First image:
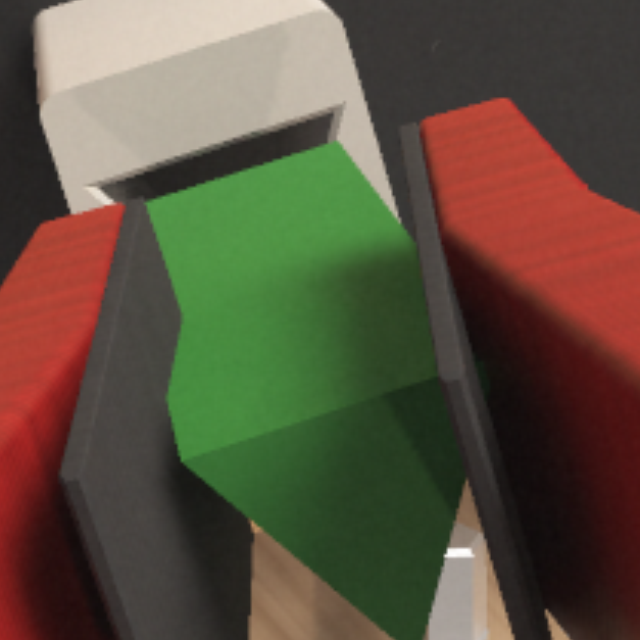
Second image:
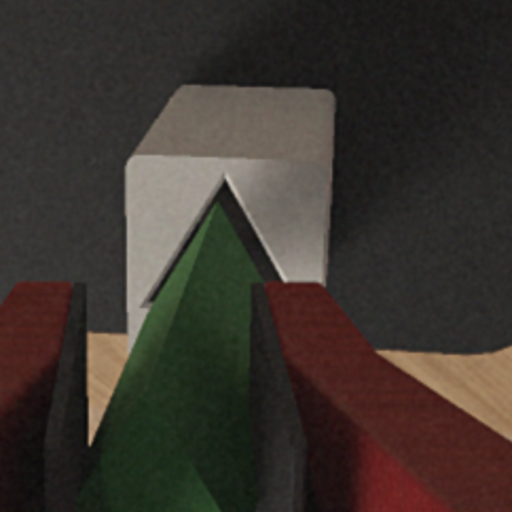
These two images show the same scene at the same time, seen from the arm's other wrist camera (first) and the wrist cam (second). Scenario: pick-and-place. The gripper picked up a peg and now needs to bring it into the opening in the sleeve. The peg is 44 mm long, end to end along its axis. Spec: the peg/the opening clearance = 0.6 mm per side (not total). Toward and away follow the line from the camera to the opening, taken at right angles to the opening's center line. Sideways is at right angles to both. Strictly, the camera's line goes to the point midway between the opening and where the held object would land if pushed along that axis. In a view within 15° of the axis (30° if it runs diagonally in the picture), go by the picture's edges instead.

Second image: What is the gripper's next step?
It's lined up and straight, so guide it straight in.
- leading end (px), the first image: (249, 234)
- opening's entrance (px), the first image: (237, 217)
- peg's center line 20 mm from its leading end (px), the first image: (292, 328)
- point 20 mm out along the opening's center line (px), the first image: (277, 305)
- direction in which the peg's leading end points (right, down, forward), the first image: [-0.14, -0.20, 0.97]
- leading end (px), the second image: (216, 279)
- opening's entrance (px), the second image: (223, 266)
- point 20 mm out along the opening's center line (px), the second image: (199, 341)
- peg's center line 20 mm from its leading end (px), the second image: (191, 359)
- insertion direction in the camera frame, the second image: [0.16, -0.33, 0.93]
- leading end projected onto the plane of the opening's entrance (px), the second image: (221, 265)
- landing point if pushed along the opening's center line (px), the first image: (242, 217)
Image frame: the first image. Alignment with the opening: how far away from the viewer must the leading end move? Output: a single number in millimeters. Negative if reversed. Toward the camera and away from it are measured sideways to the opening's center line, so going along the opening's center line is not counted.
0
